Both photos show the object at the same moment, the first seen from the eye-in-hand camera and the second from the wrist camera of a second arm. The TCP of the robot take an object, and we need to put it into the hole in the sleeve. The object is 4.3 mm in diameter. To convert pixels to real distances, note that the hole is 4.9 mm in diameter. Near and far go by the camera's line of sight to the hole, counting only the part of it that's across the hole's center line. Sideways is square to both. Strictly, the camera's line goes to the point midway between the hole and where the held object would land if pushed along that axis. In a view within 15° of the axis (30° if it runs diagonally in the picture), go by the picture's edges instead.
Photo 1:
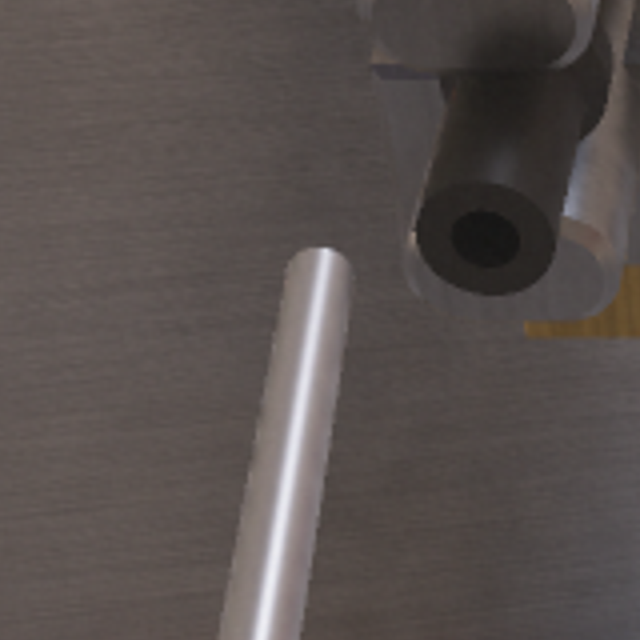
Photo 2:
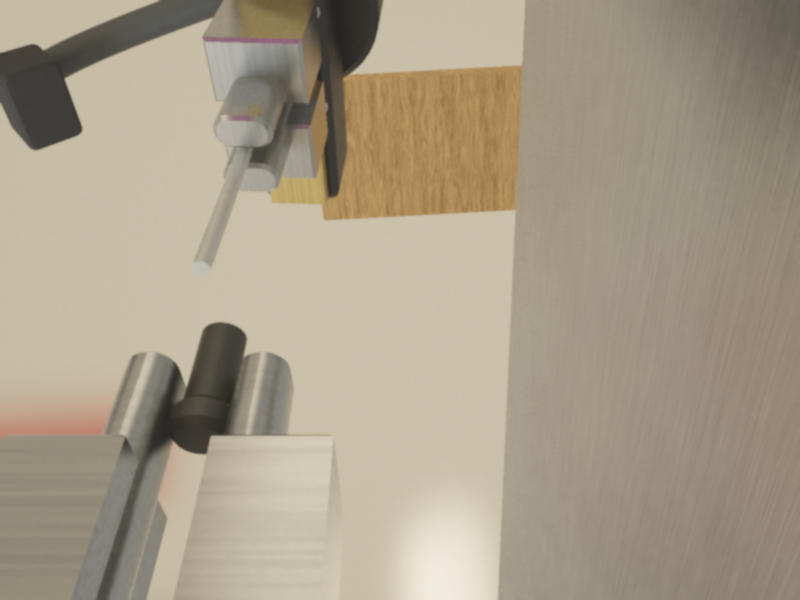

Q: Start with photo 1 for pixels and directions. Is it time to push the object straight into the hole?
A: No. Tilt the object's rear end 5° left, pivoting on its tip. Shift the object 9.7 mm right and 3.0 mm away from the camera. Then slide it straight in.
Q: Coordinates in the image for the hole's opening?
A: (485, 239)
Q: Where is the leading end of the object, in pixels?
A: (320, 275)
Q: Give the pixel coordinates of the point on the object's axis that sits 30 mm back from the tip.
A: (268, 584)
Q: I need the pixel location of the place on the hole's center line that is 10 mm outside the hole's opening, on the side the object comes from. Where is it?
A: (464, 324)
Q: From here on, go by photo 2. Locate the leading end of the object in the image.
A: (200, 269)
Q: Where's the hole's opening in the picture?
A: (224, 337)
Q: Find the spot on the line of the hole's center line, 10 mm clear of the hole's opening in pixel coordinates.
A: (232, 304)
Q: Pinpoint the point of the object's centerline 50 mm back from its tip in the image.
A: (241, 159)
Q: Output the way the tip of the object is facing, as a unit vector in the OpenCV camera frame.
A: [0.00, 0.64, -0.77]
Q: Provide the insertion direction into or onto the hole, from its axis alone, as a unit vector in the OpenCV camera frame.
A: [0.00, 0.71, -0.71]
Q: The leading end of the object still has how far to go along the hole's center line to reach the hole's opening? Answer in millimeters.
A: 13.1 mm
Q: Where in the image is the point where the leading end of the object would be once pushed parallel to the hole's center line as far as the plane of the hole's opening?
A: (187, 311)
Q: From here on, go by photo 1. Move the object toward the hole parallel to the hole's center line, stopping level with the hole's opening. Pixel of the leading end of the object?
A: (356, 163)
